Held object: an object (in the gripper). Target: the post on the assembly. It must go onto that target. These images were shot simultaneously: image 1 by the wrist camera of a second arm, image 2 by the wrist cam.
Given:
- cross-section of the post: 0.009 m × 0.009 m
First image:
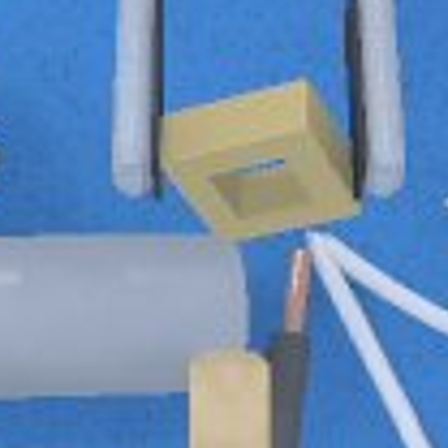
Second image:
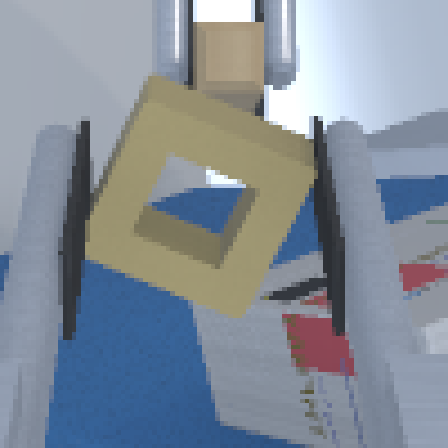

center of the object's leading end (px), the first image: (261, 190)
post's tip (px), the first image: (229, 352)
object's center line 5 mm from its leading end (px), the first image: (262, 158)
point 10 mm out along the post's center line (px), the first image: (229, 267)
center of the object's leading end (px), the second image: (197, 180)
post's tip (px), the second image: (229, 55)
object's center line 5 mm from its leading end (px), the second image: (195, 201)
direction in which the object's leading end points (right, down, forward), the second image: [0.02, -0.29, 0.96]
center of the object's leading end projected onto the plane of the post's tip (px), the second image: (197, 182)
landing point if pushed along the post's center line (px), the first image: (261, 354)
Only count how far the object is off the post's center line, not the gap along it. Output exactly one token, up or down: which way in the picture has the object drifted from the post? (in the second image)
down
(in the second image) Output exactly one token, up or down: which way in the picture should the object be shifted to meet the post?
up
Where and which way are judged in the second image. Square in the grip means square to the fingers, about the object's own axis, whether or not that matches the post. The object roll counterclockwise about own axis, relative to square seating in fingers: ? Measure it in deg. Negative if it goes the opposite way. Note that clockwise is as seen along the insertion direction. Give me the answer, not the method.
-25
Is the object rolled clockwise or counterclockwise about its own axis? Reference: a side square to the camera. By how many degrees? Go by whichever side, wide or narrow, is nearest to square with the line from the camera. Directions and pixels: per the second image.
clockwise, 21 degrees
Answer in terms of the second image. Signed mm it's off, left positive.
4.1 mm
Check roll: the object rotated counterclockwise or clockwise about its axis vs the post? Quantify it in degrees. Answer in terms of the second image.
clockwise, 24 degrees
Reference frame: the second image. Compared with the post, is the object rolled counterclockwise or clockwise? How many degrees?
clockwise, 24 degrees
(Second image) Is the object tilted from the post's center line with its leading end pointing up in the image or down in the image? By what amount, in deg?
up, 28 degrees
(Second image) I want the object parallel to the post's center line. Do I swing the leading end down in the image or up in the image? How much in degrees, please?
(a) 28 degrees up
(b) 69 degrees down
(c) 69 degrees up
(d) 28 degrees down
d
